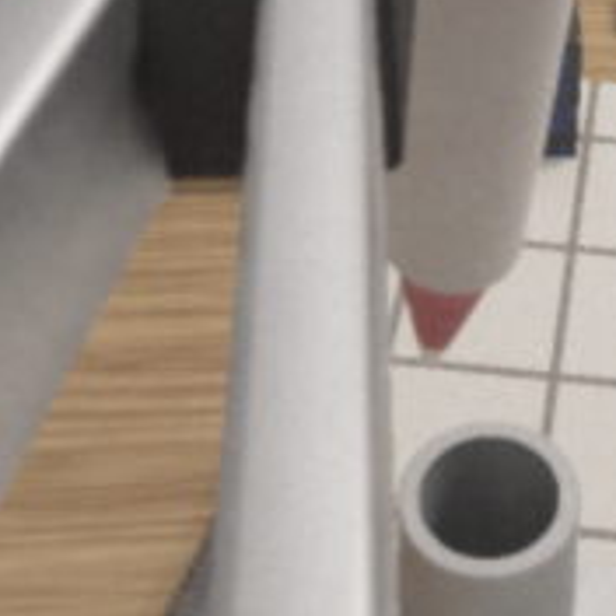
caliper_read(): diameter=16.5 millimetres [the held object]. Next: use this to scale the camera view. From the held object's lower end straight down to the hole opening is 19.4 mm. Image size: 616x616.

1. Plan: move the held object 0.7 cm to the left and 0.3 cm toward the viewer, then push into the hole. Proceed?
Not yet. That move goes the wrong way. Tilt the held object's upper end 6 degrees to the left and 6 degrees away from the viewer, pivoting on its lower end. Move the held object 0.7 cm to the right and 0.3 cm toward the viewer. Then slide it straight in.
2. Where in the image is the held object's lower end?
(429, 364)
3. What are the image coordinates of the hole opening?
(489, 495)
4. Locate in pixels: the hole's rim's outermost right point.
(560, 494)
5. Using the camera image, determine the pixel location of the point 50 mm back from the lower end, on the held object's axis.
(479, 74)
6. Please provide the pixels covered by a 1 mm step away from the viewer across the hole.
7.0
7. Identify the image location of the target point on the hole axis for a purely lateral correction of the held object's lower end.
(491, 386)
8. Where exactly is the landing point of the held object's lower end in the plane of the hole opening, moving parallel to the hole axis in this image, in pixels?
(429, 473)
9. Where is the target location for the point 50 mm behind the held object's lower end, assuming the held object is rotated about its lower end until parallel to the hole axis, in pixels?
(429, 38)
